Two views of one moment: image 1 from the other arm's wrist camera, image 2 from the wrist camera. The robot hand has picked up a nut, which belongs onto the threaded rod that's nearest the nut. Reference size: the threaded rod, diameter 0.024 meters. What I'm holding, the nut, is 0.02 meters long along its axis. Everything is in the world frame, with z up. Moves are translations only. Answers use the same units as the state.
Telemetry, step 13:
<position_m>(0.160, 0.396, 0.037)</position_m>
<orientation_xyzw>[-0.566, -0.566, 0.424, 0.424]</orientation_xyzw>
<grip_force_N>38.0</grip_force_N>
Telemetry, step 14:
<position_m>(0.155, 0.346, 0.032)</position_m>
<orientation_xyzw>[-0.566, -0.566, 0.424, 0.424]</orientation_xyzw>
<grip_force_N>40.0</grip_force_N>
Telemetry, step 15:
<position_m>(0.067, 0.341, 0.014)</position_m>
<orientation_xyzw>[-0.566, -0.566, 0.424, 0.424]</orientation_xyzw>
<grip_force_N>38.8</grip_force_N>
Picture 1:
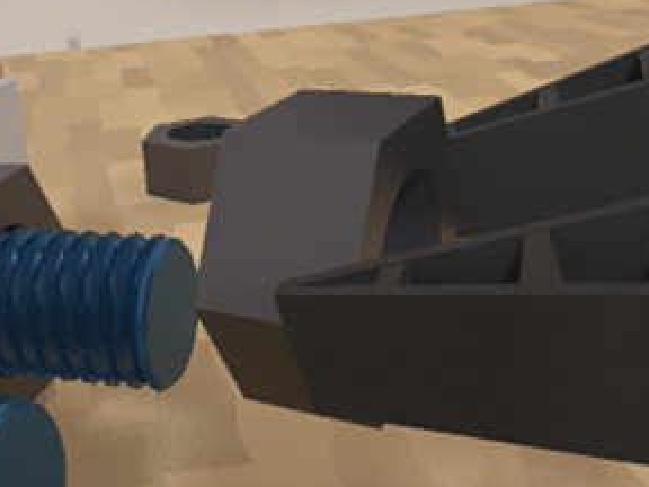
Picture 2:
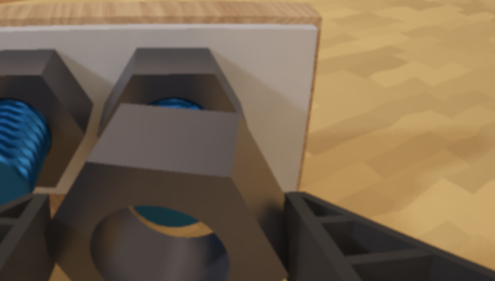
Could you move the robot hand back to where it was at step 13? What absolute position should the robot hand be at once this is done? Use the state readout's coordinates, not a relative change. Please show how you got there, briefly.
Now at (0.067, 0.341, 0.014)
Move by (0.093, 0.055, 0.023)
x: 0.067 + 0.093 = 0.160
y: 0.341 + 0.055 = 0.396
z: 0.014 + 0.023 = 0.037
=> (0.160, 0.396, 0.037)
